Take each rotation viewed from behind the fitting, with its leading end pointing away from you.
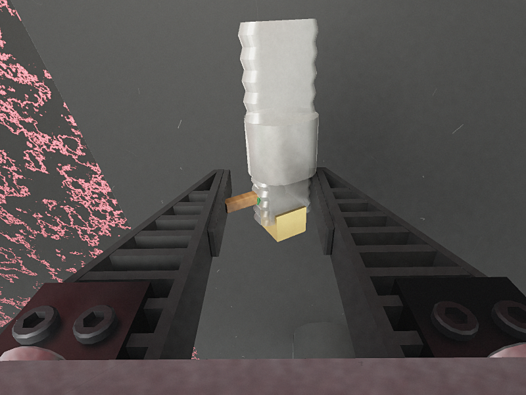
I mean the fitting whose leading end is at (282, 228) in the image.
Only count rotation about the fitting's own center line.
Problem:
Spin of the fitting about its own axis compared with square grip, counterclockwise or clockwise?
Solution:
Counterclockwise

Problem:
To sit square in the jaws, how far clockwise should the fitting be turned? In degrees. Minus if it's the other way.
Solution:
29.0
